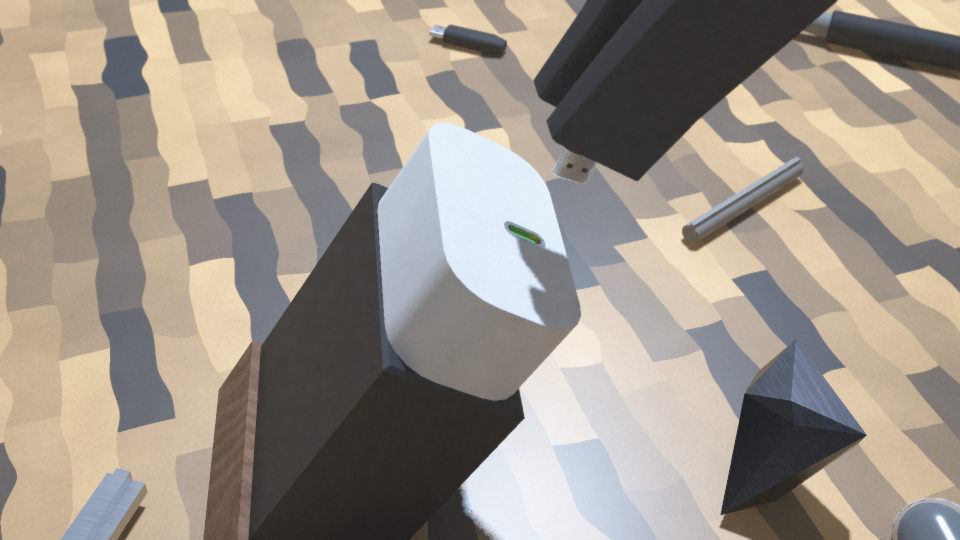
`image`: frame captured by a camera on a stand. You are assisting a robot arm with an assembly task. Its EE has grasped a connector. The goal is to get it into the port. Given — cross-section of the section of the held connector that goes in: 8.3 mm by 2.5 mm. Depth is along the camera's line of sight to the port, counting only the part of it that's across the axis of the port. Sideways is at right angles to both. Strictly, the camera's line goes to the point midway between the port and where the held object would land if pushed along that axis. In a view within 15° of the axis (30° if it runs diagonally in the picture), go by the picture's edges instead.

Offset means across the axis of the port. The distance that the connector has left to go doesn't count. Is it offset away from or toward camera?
Away

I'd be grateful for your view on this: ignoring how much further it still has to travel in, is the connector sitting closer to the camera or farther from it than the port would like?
farther

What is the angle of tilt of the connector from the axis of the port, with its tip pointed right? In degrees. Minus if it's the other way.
10

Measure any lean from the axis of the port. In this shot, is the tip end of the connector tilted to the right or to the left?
It's tilted to the right.
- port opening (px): (524, 234)
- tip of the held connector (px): (568, 177)
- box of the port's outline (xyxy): [508, 224, 541, 244]
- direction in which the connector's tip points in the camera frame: [-0.40, 0.76, 0.51]

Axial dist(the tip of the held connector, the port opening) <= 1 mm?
no
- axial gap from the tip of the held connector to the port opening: 15.4 mm
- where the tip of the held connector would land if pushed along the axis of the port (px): (528, 227)
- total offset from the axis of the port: 3.8 mm
